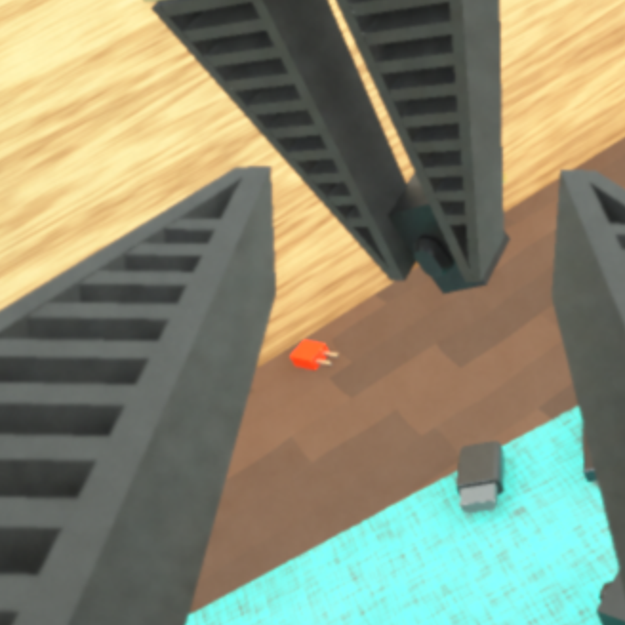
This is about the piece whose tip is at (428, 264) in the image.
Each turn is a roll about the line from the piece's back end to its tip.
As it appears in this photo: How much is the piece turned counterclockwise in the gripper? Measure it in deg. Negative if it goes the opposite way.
13
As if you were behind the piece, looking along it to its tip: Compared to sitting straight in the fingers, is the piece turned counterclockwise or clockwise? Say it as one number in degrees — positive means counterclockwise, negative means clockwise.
-13
